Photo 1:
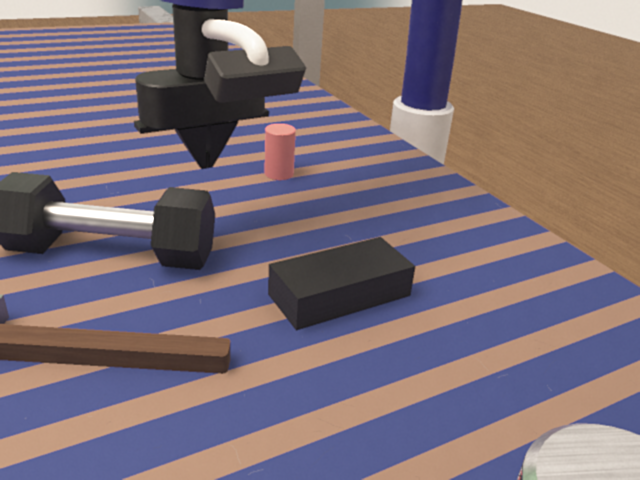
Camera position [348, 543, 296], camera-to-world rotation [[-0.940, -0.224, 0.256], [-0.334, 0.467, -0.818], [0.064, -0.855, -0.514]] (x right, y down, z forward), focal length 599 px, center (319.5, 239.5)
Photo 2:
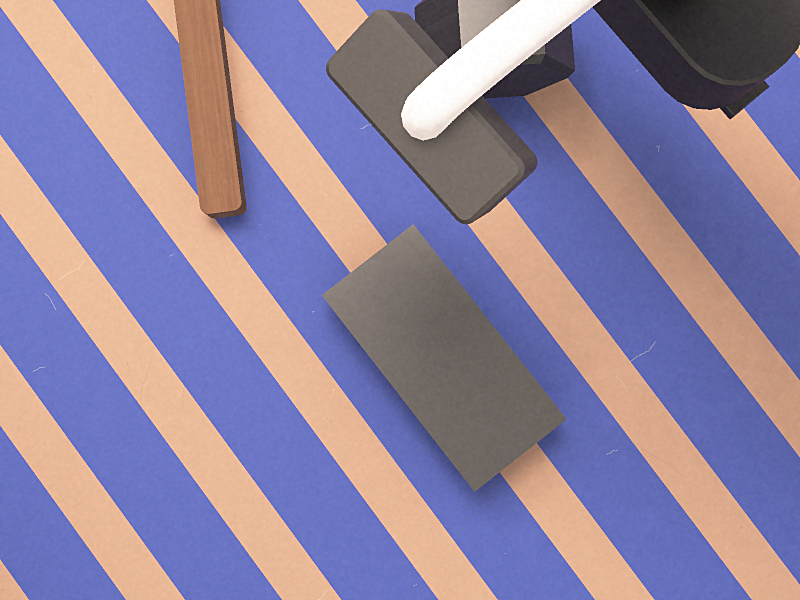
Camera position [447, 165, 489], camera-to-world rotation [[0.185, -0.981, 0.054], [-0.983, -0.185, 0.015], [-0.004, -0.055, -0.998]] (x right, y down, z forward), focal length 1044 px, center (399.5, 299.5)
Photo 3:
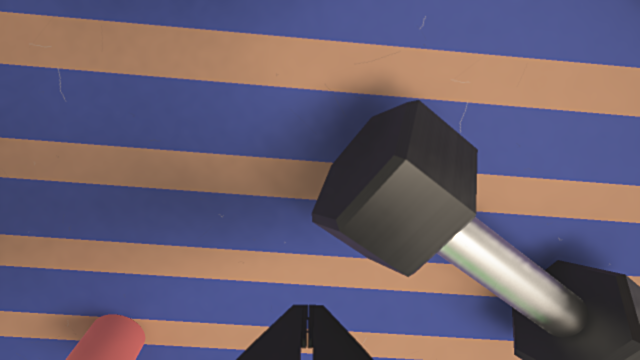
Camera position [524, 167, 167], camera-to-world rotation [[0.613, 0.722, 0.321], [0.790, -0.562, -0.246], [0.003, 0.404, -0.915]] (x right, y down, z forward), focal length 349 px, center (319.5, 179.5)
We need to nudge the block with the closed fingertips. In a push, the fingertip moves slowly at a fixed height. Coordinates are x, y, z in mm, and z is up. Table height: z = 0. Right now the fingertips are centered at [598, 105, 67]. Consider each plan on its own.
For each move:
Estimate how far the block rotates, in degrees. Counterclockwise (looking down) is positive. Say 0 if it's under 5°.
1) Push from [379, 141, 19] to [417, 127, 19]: 15
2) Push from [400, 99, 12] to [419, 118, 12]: 0
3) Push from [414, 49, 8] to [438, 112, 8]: 0
